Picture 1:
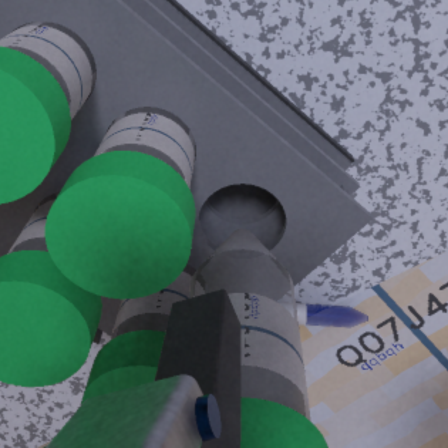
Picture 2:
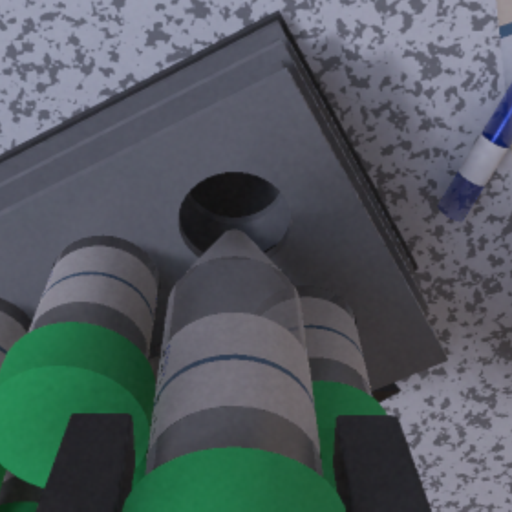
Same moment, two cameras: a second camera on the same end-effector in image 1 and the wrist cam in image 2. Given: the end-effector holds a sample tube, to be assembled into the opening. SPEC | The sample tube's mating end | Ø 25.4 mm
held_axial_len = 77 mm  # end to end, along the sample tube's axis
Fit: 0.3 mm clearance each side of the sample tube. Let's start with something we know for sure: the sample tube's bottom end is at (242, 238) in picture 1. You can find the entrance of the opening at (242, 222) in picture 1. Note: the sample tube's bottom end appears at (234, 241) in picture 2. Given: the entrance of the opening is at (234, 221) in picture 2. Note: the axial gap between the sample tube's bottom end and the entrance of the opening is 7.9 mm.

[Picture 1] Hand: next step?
It's lined up and straight, so guide it straight in.
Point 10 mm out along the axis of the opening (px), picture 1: (242, 242)
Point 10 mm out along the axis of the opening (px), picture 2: (234, 247)
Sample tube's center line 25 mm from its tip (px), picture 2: (234, 320)
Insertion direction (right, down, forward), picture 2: [0.01, -0.36, 0.93]
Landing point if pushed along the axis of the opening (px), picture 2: (234, 221)
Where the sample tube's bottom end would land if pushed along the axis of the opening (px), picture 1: (242, 222)
